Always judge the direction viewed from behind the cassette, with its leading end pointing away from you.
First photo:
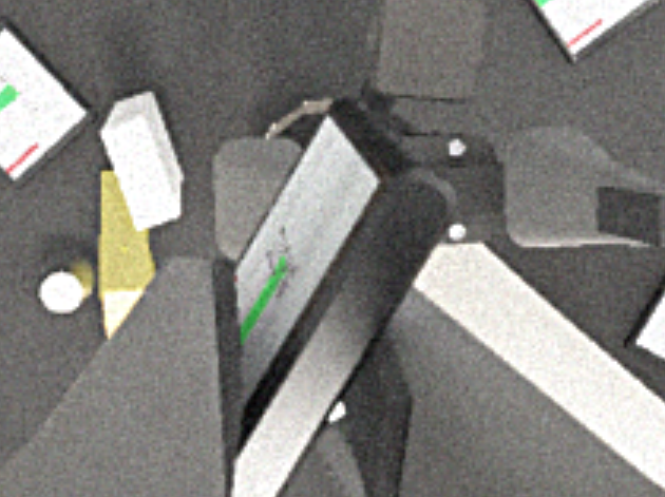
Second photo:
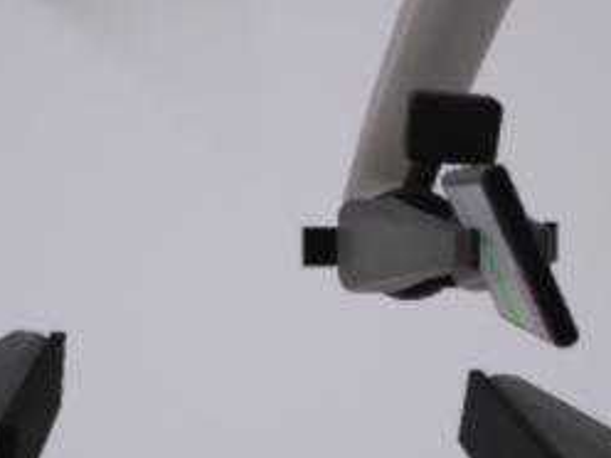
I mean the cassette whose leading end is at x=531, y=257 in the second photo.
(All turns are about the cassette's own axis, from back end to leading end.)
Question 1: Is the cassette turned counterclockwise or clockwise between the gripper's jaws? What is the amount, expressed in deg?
24° clockwise
